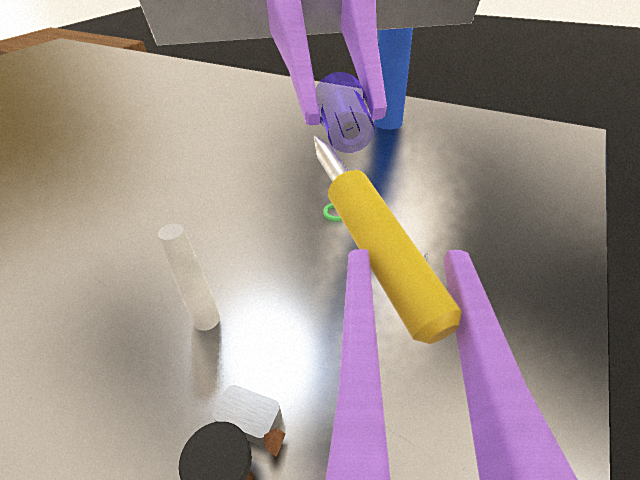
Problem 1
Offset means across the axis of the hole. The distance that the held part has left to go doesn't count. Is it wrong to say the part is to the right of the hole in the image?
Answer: Yes

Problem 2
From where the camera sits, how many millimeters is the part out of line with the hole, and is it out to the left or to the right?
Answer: 10.1 mm, to the left

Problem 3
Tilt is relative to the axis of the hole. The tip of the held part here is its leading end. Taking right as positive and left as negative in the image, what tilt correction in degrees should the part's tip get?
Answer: 12°

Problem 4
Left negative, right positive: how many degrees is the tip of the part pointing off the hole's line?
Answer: -12°

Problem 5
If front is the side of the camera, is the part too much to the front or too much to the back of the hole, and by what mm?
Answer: Too much to the front, 3.2 mm.

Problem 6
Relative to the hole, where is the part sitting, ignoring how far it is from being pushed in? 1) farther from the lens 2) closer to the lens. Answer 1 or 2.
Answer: 2

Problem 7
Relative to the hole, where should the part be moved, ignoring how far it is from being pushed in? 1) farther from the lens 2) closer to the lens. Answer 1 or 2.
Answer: 1

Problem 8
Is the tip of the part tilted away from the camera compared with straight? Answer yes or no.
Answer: no
